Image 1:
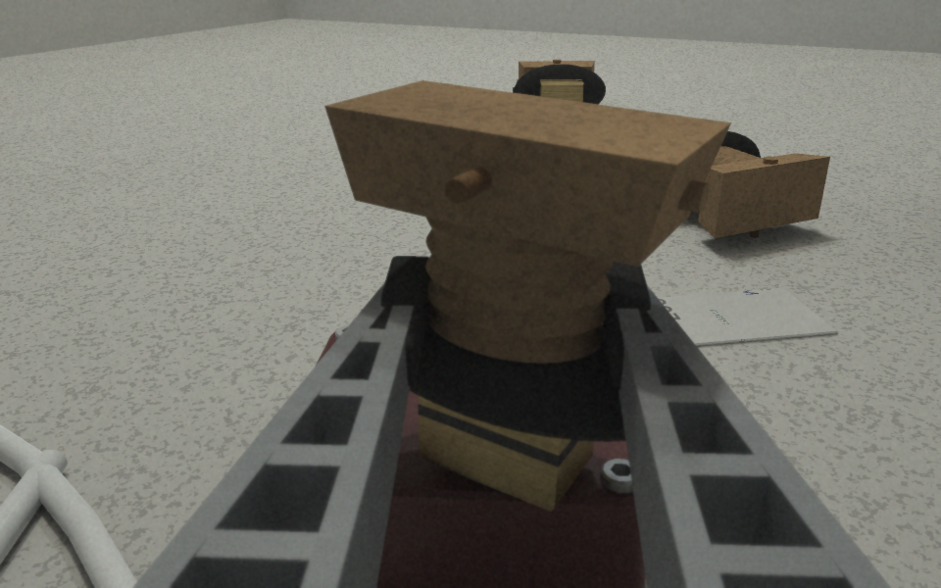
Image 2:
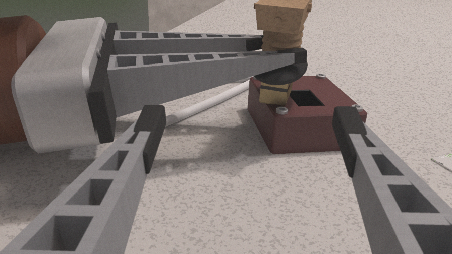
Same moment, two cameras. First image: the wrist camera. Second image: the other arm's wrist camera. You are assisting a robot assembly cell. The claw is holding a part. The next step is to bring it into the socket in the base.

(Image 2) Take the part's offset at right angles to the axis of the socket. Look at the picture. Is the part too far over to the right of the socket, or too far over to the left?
left

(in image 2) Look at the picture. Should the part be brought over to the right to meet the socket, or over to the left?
right

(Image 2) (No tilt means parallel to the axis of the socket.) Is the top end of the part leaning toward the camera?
Yes

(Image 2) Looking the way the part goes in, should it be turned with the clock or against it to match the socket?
Against it

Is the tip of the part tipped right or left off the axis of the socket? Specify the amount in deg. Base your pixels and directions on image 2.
1° left

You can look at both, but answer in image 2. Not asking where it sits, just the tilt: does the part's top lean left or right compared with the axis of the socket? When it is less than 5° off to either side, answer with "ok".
ok

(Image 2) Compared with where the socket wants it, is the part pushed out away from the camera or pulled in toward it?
Pulled in

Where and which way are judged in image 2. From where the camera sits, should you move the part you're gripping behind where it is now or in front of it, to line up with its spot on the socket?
Behind

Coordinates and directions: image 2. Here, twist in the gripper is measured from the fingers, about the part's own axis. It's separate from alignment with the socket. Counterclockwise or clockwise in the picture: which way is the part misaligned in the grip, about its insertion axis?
clockwise

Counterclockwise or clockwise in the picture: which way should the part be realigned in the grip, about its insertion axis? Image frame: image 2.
counterclockwise
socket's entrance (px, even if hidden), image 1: (503, 405)
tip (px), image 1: (505, 460)
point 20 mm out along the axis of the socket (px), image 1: (503, 315)
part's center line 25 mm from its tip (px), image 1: (512, 334)
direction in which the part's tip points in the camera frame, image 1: [-0.02, 0.90, 0.44]
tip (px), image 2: (275, 96)
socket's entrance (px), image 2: (304, 97)
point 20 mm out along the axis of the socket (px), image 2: (308, 67)
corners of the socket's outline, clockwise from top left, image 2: (285, 90), (309, 89), (324, 105), (298, 106)
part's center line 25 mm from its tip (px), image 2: (280, 58)
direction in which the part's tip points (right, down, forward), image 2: [-0.04, 0.88, 0.47]
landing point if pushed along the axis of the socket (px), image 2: (275, 99)
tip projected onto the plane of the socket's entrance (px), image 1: (505, 467)
